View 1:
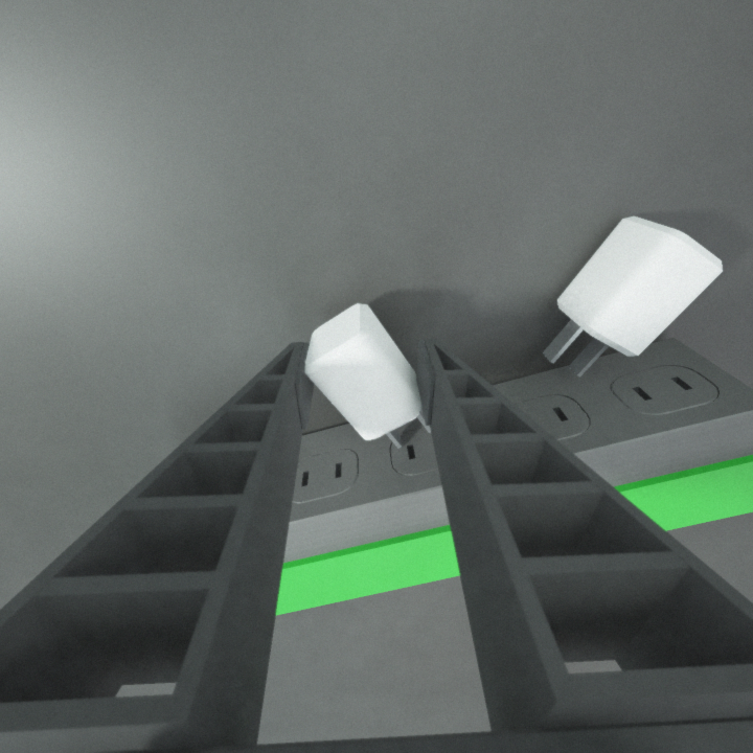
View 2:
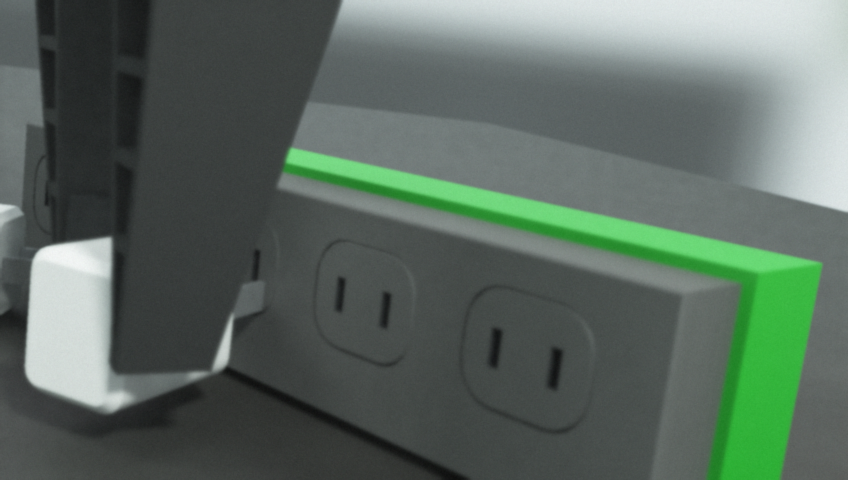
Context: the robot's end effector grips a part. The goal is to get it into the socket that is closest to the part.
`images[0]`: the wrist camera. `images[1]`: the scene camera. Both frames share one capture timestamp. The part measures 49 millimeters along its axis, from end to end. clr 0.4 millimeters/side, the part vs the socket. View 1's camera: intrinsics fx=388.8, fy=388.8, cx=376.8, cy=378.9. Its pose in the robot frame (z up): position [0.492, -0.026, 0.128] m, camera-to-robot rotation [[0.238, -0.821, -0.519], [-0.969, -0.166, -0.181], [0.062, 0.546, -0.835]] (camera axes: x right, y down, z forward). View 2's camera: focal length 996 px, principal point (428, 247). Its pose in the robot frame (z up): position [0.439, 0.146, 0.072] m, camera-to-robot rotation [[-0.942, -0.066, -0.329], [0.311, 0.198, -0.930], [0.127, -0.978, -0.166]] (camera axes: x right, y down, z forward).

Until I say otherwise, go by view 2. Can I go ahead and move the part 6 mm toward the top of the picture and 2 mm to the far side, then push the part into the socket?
No. Tilt the part's back end 5 deg toward the top of the picture and 16 deg to the far side, pivoting on its tip. Then make that move, and guide it straight in.

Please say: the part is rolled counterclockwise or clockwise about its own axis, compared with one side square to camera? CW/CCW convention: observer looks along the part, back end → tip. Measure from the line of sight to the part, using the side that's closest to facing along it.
clockwise
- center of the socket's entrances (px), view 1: (428, 447)
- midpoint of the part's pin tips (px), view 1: (414, 434)
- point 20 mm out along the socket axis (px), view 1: (415, 404)
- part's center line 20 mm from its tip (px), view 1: (385, 397)
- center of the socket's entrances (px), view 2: (237, 259)
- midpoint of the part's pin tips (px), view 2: (237, 288)
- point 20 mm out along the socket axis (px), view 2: (159, 264)
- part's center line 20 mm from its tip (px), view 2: (178, 304)
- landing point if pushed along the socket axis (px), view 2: (245, 288)
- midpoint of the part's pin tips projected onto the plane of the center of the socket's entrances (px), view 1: (416, 439)
